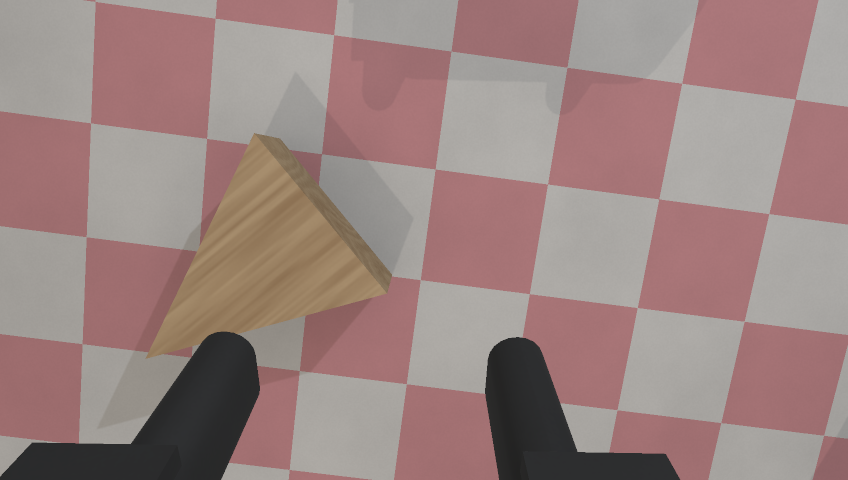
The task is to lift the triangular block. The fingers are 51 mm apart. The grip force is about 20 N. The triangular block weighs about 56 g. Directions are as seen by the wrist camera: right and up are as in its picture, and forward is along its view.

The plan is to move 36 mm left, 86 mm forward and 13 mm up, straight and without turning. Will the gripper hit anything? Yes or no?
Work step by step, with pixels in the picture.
Path of the gripper's tip: (372, 370) to (304, 280)
Height above the table: 98 mm to 10 mm
After 69 mm, a finger hits the triangular block at (228, 316).
Answer: Yes

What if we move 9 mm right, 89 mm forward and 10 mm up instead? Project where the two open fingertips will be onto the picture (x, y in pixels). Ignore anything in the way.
(355, 286) and (482, 289)

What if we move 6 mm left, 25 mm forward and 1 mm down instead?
(267, 347) and (453, 351)

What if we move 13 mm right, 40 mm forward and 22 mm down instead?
(344, 406) and (511, 410)

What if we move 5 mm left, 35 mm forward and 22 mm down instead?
(280, 412) and (453, 415)

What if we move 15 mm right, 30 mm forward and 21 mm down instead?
(345, 415) and (523, 418)

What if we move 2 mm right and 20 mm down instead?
(270, 456) and (496, 460)
